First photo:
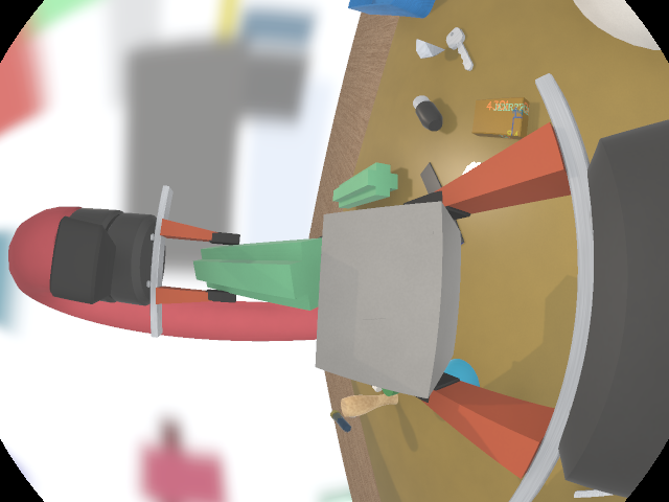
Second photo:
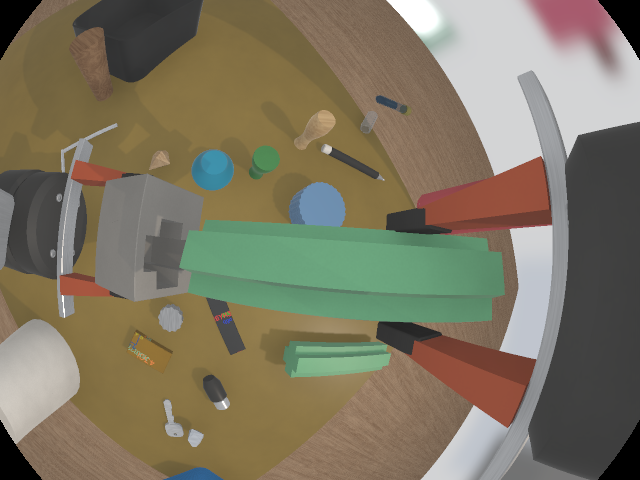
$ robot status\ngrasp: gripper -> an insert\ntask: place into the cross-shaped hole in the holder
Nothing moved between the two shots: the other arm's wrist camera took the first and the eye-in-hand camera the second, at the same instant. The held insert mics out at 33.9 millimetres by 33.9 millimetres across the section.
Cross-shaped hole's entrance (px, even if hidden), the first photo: (352, 275)
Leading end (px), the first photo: (316, 273)
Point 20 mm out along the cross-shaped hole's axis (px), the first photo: (317, 273)
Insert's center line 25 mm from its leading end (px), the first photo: (283, 271)
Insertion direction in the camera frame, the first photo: [0.80, -0.01, -0.60]
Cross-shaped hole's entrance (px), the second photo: (169, 254)
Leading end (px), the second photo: (205, 259)
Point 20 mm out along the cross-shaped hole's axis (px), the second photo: (197, 259)
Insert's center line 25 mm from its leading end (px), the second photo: (252, 265)
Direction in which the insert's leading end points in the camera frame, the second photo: [-0.99, -0.07, 0.14]
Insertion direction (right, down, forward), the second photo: [-0.99, -0.08, 0.14]
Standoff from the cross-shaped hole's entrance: 23 mm
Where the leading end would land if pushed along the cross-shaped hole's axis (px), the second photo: (172, 254)
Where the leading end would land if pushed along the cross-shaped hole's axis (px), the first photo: (355, 275)
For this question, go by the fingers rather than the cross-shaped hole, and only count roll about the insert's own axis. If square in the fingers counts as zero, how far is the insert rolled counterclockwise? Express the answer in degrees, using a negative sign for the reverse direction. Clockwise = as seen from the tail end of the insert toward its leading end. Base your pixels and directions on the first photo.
-16
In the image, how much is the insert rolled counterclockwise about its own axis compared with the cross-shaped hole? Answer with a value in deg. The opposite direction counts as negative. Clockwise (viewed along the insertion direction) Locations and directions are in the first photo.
-16
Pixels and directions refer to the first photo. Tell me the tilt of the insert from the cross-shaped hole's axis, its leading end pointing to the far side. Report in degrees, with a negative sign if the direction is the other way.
0
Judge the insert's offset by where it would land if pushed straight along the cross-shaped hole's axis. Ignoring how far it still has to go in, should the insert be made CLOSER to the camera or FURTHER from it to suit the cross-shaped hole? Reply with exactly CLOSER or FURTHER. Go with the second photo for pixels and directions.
CLOSER
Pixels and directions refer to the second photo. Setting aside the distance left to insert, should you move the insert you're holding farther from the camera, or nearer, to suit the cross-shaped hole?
Nearer
